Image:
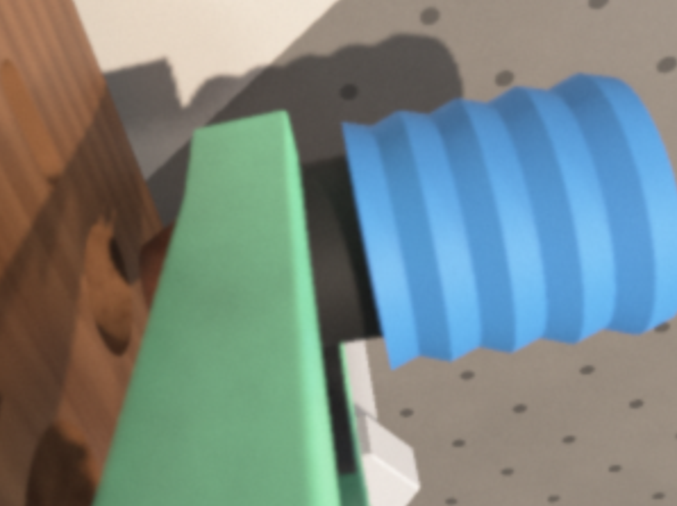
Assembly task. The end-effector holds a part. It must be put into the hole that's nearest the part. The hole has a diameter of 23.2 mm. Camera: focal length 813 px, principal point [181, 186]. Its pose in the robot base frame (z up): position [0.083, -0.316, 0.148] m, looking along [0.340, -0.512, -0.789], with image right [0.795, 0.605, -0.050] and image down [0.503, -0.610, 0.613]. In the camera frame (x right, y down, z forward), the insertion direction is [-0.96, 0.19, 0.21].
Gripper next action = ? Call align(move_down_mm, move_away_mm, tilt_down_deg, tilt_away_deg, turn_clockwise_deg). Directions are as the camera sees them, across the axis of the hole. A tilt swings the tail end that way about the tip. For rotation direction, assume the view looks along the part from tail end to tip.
align(0.0, 0.0, 0, 0, 0)
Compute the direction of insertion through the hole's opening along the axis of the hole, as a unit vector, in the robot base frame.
[-0.59, -0.80, 0.00]
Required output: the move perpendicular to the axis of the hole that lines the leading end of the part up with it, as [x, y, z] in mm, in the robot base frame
[0.0, 0.0, 0.0]
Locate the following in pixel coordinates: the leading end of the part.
[151, 281]
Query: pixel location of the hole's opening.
[110, 289]
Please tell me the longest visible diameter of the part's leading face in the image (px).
77
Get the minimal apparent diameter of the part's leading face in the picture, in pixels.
21
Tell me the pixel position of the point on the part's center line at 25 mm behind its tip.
[296, 256]
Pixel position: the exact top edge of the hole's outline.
[99, 223]
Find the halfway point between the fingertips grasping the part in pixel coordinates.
[275, 247]
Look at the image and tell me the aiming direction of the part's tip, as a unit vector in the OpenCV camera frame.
[-0.96, 0.19, 0.21]
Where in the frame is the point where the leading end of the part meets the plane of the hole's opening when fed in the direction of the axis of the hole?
[110, 289]
